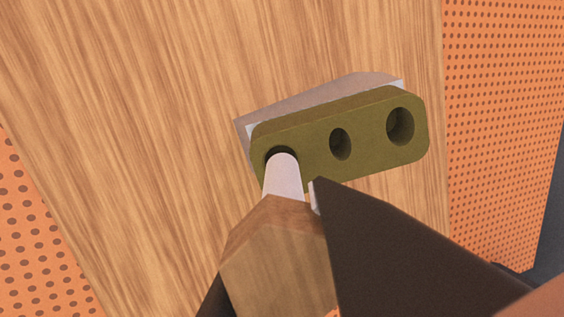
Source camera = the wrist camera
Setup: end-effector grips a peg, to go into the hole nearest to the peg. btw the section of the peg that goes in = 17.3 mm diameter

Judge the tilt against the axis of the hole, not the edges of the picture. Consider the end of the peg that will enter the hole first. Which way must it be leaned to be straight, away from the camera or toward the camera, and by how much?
Toward the camera, 6.5°

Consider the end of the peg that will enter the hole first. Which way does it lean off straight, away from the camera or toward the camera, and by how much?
Away from the camera, 6.5°

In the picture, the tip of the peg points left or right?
right
